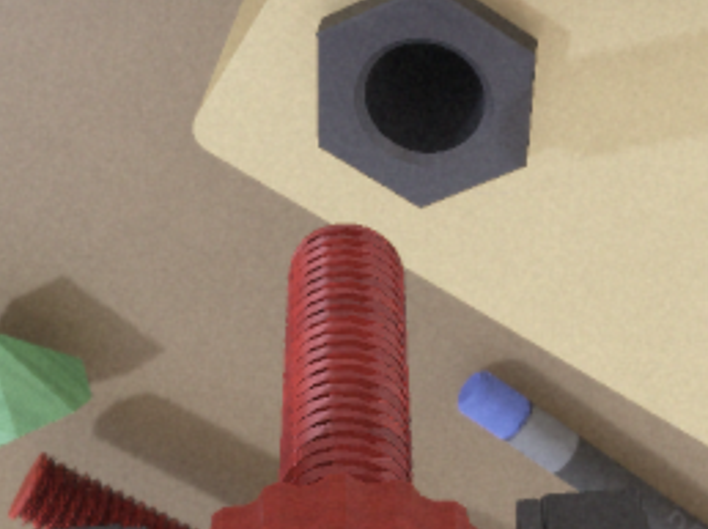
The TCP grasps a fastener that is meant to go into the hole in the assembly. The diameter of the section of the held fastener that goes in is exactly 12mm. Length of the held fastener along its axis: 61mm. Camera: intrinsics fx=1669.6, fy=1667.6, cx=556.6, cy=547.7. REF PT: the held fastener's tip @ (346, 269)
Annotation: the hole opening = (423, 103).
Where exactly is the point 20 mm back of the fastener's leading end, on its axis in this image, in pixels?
(346, 386)
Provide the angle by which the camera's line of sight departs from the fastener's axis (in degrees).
33
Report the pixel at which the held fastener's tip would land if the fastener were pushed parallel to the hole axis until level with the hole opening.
(369, 174)
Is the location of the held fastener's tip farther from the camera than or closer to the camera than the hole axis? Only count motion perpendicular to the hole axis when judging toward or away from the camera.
farther
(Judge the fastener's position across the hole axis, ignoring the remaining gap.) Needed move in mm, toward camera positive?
10.1 mm
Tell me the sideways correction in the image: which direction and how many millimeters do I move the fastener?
Right, 4.1 mm
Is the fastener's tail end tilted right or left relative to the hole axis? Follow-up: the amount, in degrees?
7 deg right
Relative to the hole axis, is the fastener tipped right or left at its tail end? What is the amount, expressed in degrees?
7 deg right
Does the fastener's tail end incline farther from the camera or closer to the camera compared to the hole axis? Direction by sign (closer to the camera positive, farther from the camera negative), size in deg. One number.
2
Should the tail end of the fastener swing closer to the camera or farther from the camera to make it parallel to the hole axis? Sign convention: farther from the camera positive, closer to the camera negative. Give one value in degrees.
2
